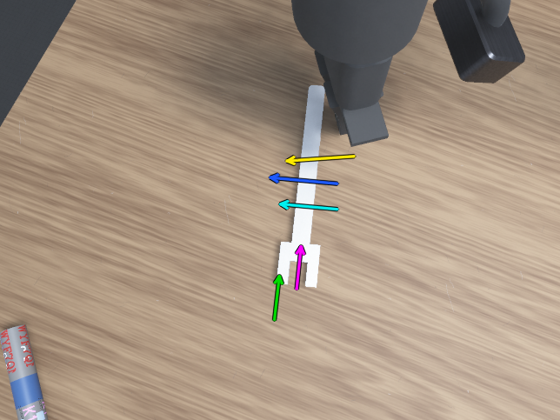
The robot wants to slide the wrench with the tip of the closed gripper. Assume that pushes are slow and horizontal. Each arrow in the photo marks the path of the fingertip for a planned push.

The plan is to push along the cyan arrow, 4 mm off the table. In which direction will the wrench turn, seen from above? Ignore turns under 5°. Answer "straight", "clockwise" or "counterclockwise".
clockwise

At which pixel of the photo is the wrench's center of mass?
[306, 190]

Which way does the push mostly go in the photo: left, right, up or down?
left

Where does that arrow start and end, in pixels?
From [337, 209] to [280, 204]
